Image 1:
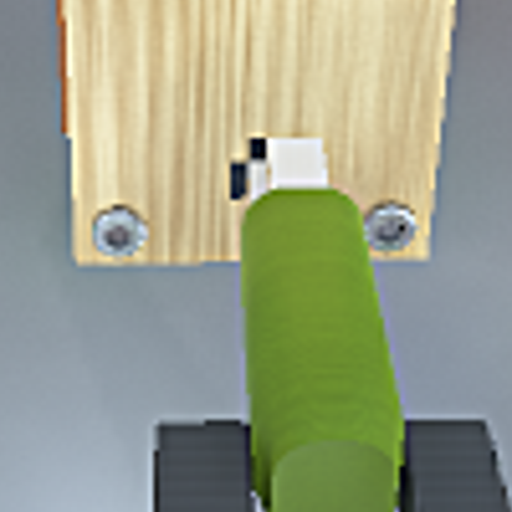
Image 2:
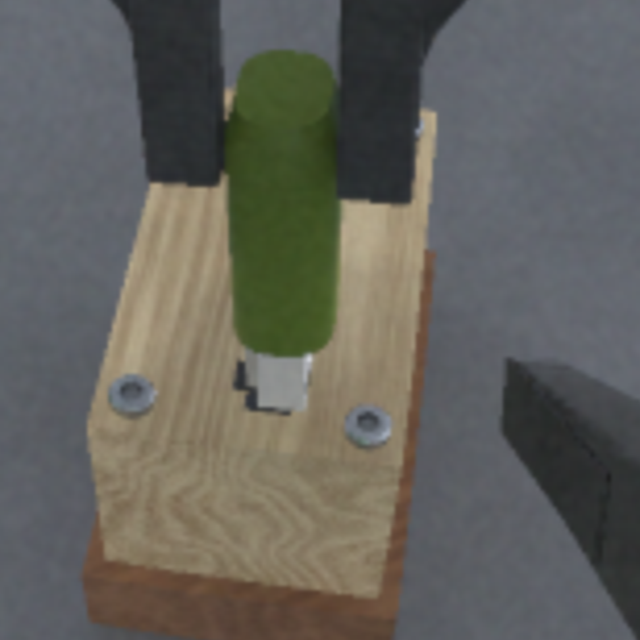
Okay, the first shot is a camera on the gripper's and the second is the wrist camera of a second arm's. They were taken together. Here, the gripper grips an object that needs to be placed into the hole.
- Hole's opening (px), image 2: (273, 379)
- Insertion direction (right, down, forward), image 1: [-0.08, -0.51, 0.86]
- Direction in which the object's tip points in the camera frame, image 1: [-0.04, -0.50, 0.87]
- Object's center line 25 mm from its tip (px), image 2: (286, 263)
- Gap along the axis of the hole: 0.0004 m
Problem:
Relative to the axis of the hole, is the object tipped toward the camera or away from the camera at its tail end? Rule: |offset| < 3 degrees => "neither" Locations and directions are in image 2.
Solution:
neither
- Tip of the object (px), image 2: (286, 377)
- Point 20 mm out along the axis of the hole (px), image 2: (276, 292)
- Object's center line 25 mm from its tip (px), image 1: (307, 296)
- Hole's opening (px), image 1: (276, 179)
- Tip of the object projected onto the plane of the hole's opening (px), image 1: (291, 177)
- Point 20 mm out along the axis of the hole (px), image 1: (291, 273)
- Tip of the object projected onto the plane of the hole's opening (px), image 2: (286, 379)
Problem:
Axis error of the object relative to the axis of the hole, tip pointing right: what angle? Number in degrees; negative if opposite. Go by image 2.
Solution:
1.8
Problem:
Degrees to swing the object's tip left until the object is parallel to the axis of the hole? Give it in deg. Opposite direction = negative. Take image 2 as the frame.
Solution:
1.8
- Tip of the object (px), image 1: (292, 178)
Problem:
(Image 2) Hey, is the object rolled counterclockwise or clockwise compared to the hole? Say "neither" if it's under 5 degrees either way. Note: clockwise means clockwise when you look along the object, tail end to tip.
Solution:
neither
